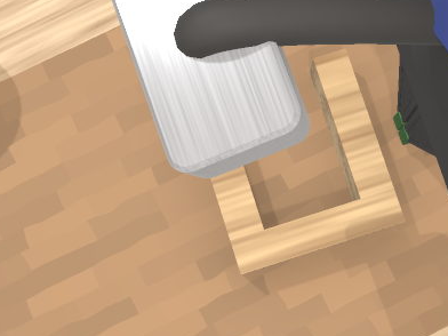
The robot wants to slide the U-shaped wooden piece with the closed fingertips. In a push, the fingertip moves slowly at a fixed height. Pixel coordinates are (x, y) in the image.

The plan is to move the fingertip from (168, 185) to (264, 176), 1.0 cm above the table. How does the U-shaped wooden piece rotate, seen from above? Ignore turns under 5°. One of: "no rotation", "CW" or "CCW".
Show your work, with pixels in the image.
In the image, it goes mostly right.
The center of mass is at (297, 177).
The push's line passes through the center of mass.
Pushing right, through the center of mass, slides it with almost no turn.
Answer: no rotation
